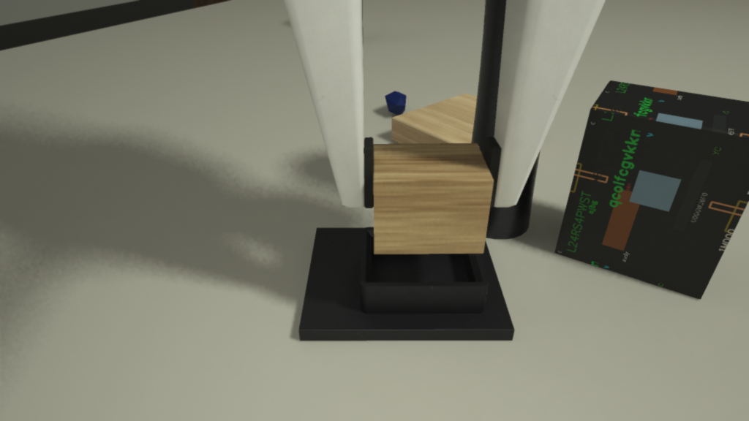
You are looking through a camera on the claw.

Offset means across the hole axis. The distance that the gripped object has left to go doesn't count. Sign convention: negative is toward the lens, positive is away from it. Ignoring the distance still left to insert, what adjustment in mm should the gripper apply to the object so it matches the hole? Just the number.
6
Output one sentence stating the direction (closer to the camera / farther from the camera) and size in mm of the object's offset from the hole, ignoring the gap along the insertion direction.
The object is 6 mm closer to the camera.
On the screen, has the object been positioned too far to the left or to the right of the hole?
It has been positioned too far to the right.
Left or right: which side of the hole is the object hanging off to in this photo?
right
